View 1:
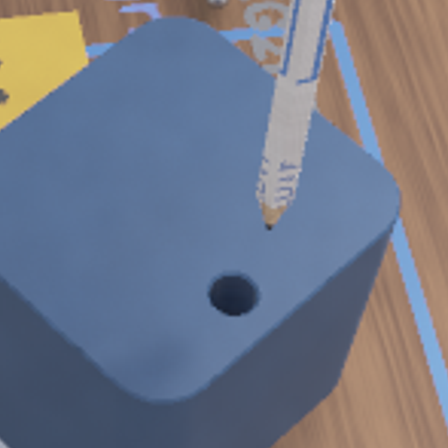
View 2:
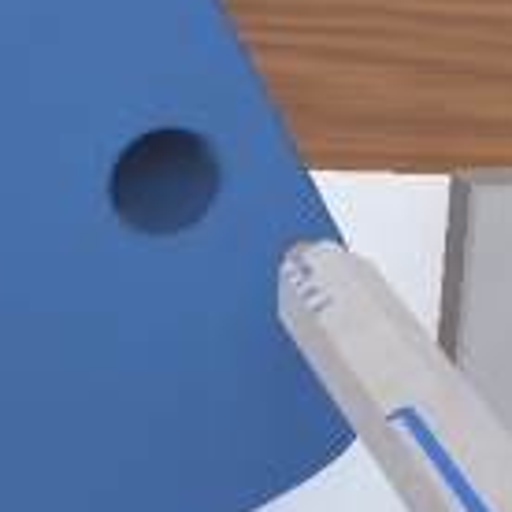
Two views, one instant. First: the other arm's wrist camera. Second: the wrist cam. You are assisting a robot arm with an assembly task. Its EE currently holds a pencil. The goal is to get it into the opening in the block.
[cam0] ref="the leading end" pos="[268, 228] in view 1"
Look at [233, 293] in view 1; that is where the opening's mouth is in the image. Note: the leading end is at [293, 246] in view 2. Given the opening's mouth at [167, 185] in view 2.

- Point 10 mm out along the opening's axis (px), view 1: [240, 263]
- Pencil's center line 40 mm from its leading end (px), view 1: [301, 60]
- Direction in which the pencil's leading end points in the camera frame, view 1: [-0.02, 0.52, 0.85]
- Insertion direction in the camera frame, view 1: [-0.03, 0.45, 0.89]
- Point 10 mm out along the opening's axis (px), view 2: [201, 223]
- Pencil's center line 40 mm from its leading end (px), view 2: [442, 451]
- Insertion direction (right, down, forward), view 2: [-0.08, -0.39, 0.92]
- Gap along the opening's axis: 0.0239 m
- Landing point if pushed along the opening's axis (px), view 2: [202, 153]
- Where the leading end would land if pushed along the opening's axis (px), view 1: [250, 303]

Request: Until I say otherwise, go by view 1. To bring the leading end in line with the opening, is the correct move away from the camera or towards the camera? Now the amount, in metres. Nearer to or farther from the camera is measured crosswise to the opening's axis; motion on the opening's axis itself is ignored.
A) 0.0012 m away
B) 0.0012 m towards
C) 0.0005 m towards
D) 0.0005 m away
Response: A

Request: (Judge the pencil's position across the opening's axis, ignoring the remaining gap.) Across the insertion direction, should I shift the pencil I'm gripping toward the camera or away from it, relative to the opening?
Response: I should shift it away from the camera.

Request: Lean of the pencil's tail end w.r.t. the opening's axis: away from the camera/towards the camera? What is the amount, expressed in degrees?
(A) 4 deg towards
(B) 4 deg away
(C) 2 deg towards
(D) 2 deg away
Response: B

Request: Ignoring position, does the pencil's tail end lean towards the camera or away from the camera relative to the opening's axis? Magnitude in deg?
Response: Away, 4 deg

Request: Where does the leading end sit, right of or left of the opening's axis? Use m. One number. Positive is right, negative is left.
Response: 0.0034

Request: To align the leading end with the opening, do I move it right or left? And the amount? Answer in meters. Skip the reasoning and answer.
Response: Left, 0.0034 m

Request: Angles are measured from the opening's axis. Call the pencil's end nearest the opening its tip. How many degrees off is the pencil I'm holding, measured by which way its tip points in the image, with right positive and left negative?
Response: 2°
